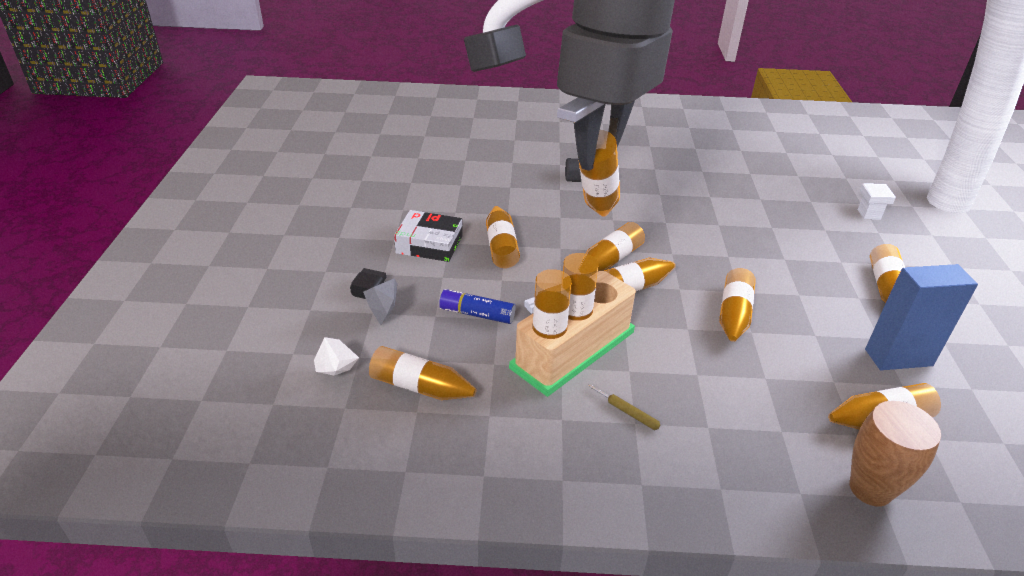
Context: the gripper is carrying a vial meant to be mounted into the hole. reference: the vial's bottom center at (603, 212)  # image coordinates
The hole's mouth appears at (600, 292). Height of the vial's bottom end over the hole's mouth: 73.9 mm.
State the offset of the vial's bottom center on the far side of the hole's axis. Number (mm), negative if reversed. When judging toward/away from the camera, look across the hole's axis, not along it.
6
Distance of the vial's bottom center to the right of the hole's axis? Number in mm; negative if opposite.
-6
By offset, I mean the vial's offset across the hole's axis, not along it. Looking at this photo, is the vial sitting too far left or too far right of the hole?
It's sitting too far left.
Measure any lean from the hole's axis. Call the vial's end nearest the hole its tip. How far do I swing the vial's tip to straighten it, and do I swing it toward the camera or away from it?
25.8°, toward the camera
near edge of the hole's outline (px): (599, 303)
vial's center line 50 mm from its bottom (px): (599, 175)
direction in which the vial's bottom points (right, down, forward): [0.17, 0.44, 0.88]
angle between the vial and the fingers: 33.8°
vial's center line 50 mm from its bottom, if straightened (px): (611, 154)
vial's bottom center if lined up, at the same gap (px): (610, 217)
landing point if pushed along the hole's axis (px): (594, 287)
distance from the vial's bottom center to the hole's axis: 8 mm
